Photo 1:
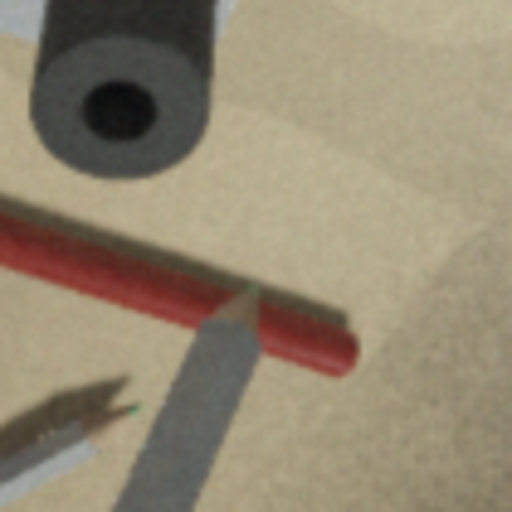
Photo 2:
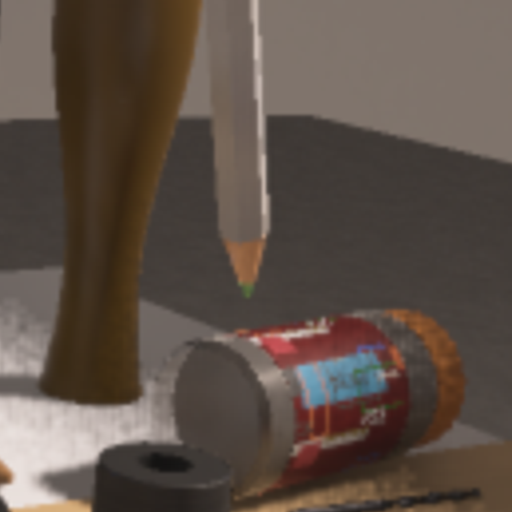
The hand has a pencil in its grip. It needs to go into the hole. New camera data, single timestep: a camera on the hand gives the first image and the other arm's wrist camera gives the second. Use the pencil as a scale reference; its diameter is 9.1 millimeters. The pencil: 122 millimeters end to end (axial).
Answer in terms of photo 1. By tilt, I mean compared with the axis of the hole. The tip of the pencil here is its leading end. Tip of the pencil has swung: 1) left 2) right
2

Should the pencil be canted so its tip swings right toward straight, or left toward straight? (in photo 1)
Left

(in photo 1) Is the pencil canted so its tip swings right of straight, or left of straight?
Right

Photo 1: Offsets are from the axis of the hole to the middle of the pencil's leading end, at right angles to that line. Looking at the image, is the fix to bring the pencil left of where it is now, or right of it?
The fix is to bring it left.

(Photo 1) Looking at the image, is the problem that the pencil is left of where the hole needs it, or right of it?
It's right of it.

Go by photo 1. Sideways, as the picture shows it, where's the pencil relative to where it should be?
Too far right

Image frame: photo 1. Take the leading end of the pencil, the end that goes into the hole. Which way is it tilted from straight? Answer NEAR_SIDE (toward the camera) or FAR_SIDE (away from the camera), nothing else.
FAR_SIDE

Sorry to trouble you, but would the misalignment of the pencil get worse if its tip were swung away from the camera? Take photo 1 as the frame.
Yes

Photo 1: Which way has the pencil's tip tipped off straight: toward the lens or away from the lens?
Away from the lens, by 4°.

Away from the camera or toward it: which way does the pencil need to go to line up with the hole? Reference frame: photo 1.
toward

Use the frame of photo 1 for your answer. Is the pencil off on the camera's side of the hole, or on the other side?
the other side
